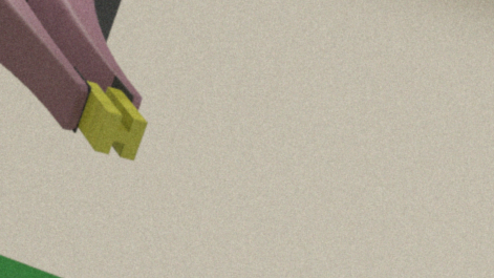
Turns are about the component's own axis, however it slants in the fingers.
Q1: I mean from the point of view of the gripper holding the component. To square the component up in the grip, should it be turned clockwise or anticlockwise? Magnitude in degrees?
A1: clockwise, 2°

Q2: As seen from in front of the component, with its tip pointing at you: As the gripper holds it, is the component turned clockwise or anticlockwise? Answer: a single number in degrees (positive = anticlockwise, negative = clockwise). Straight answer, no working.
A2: -2

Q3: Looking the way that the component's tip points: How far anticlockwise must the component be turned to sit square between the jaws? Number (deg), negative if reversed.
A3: -2
